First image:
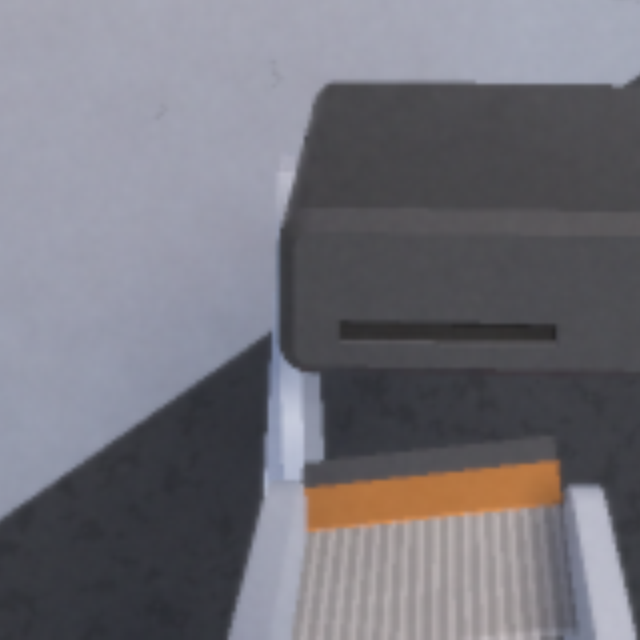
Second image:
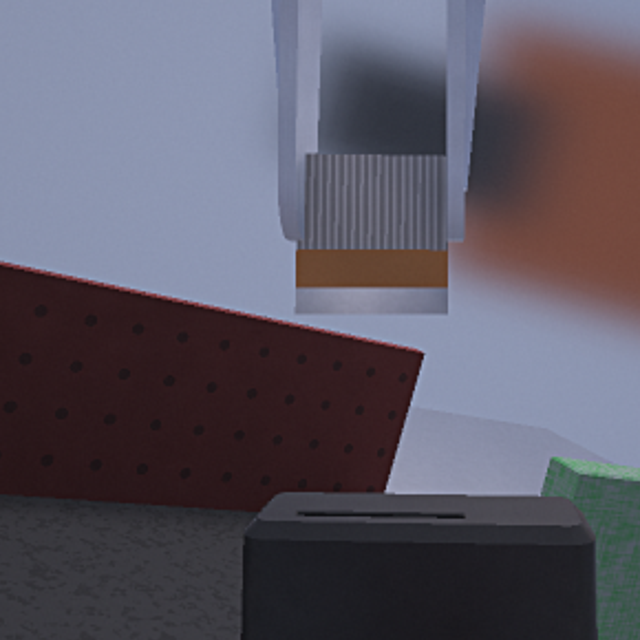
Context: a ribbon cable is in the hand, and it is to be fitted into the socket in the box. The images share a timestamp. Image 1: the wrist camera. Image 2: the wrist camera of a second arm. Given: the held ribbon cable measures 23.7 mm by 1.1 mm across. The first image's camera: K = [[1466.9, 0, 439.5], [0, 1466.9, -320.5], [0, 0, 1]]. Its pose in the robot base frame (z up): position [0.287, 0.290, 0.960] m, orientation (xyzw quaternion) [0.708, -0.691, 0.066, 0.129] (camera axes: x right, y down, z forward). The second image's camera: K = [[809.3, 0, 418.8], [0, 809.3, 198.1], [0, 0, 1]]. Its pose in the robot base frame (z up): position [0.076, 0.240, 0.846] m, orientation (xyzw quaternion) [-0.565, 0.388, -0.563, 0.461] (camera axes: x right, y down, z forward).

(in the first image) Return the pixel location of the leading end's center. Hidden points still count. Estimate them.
(429, 454)
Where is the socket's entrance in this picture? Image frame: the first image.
(447, 333)
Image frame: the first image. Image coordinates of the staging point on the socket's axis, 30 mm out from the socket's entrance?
(447, 496)
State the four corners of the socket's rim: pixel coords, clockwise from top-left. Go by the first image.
(340, 323), (555, 326), (555, 344), (339, 340)
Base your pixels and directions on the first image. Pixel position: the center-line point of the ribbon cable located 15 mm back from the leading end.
(427, 560)
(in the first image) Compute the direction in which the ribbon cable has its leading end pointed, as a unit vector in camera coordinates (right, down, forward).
[0.01, -0.07, 1.00]
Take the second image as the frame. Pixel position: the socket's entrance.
(379, 514)
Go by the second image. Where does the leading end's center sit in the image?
(371, 313)
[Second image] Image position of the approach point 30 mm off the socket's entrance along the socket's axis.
(381, 309)
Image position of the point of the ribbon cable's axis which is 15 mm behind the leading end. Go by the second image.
(372, 217)
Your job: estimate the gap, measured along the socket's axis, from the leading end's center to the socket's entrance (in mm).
29
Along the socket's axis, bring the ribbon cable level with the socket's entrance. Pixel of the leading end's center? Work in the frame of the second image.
(370, 507)
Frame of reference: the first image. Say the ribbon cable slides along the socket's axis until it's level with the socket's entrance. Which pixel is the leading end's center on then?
(432, 302)
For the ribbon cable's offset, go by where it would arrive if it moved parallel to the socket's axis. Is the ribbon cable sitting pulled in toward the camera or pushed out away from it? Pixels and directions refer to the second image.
Pushed out away from the camera, 4 mm.
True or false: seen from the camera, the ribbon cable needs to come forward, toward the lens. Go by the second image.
True
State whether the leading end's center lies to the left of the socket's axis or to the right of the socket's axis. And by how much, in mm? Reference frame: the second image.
1 mm left
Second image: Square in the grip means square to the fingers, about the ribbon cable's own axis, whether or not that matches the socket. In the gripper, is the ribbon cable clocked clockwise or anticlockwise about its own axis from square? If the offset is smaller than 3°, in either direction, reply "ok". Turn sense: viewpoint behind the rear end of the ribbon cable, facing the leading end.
Anticlockwise
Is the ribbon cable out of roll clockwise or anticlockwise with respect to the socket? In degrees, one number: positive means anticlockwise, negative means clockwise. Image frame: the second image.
7
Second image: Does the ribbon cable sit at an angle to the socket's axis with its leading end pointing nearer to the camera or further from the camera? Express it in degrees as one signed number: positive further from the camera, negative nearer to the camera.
0
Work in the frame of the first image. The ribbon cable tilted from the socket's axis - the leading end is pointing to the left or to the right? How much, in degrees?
0°
